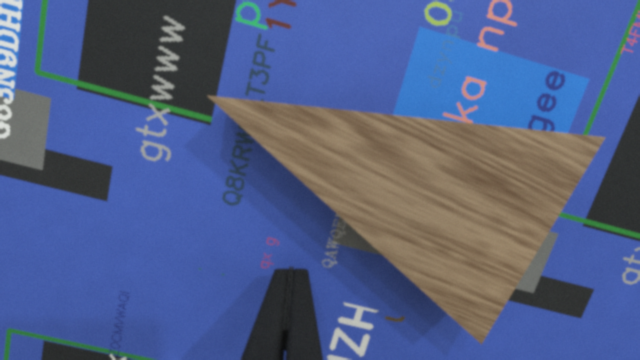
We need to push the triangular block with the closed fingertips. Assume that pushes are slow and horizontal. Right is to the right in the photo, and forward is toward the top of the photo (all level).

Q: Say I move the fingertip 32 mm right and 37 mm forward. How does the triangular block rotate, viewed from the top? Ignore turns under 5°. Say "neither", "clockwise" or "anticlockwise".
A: clockwise

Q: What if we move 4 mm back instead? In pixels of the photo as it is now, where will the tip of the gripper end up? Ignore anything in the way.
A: [292, 288]

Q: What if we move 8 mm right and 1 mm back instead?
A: [314, 279]
